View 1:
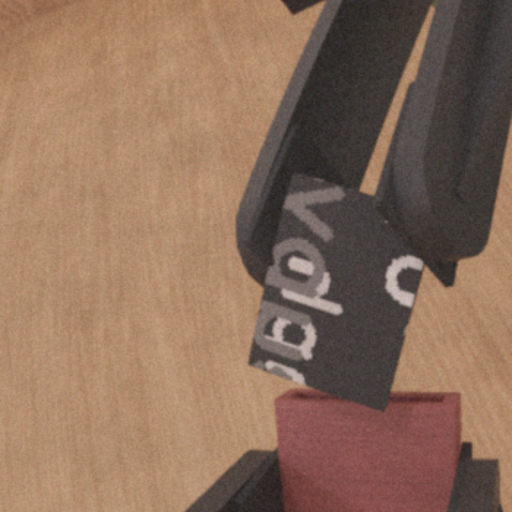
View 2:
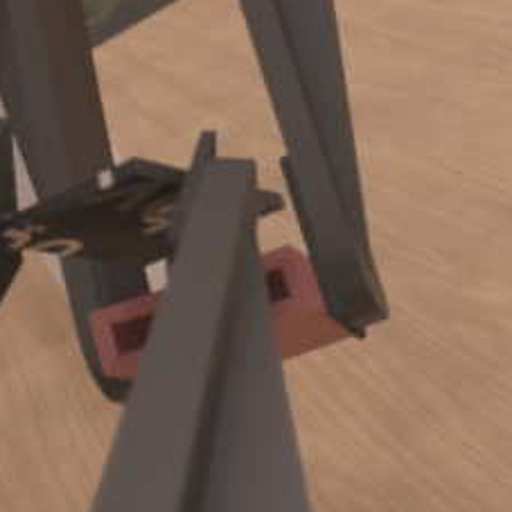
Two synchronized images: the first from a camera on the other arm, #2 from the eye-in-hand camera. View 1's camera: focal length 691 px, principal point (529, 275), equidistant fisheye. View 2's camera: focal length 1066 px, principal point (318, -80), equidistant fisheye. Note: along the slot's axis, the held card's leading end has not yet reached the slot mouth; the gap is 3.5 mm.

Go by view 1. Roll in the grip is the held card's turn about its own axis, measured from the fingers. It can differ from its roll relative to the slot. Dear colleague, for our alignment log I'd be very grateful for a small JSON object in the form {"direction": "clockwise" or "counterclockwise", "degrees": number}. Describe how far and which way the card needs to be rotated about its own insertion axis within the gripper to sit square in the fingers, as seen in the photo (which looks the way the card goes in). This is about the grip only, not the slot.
{"direction": "clockwise", "degrees": 21}

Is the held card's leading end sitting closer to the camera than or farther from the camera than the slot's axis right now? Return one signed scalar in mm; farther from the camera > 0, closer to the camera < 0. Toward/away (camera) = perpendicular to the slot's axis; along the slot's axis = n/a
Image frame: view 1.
-7.2

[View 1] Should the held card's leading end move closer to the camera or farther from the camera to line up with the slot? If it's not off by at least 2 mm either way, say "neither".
farther

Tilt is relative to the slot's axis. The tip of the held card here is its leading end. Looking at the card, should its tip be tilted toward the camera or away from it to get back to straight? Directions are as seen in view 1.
toward

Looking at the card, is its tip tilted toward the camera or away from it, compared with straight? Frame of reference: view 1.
away

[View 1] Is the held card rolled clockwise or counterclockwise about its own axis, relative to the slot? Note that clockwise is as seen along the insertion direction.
clockwise

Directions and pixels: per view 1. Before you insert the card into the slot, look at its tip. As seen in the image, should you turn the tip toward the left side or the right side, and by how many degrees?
The right side, 15 degrees

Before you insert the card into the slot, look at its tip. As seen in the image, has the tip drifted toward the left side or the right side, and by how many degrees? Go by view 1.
The left side, 15 degrees
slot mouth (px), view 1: (367, 396)
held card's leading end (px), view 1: (315, 387)
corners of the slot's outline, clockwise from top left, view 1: (292, 397), (300, 391), (444, 395), (441, 401)
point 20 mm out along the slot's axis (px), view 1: (364, 281)
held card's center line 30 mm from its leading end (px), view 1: (361, 205)
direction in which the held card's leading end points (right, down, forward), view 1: [-0.28, 0.95, 0.09]
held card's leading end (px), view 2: (212, 232)
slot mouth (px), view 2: (196, 312)
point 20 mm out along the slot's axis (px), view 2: (144, 297)
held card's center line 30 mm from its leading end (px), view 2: (67, 204)
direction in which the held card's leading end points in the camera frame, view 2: [0.47, 0.34, 0.81]
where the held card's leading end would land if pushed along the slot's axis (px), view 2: (219, 236)
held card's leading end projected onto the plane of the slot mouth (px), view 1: (316, 408)
